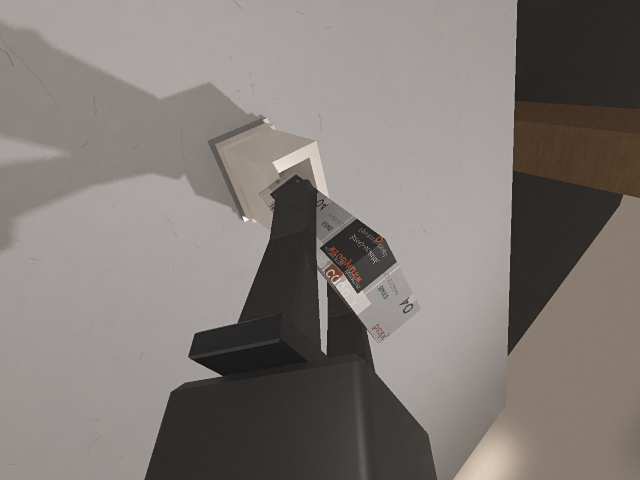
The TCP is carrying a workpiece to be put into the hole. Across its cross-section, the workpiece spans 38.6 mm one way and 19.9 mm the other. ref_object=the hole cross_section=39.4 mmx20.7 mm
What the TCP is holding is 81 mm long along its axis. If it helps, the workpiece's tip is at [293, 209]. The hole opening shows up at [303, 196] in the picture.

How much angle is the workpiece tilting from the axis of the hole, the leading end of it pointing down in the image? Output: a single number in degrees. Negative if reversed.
-7
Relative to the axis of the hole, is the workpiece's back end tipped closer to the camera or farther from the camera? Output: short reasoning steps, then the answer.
Leading end at [293, 209]
50 mm back along its center line: [337, 253]
If it were straight, that would be at [357, 247]
The difference has a component of 13.1 px closer to the camera
At about 1.56 px/mm, that's 13.1 / 1.56 = 8.4 mm
Its back end leans asin(8.4 / 50) = 10° that way, so its leading end points farther from the camera
Final answer: Closer
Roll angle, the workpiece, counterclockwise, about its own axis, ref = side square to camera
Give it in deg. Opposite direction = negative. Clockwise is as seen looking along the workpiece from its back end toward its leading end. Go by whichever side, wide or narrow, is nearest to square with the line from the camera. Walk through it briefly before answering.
Across its leading end, its midline runs from [279, 221] to [308, 198]
Square to the camera, that would run from [280, 222] to [306, 196]
So it's rolled about 9° clockwise
Final answer: -9
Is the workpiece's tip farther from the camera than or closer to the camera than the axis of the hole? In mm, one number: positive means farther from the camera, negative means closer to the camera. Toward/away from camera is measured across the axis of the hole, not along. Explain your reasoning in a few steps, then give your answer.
Leading end at [293, 209], hole at [303, 196]
Gap along the axis ≈ 10.0 mm
Pushed straight in, it lands at [284, 204]
Its miss has a component of 13.3 px closer to the camera
Scale that way ≈ 1.42 px/mm
Offset = 13.3 / 1.42 = 9.4 mm
Final answer: -9.4
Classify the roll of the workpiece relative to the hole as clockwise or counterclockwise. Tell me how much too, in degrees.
Counterclockwise, 15°
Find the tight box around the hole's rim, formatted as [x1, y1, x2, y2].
[278, 157, 323, 232]
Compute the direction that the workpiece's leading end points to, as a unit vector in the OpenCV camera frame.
[-0.42, -0.43, 0.80]
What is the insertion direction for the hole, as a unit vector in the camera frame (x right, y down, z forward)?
[-0.60, -0.38, 0.71]
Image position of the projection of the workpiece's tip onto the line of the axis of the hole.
[313, 201]
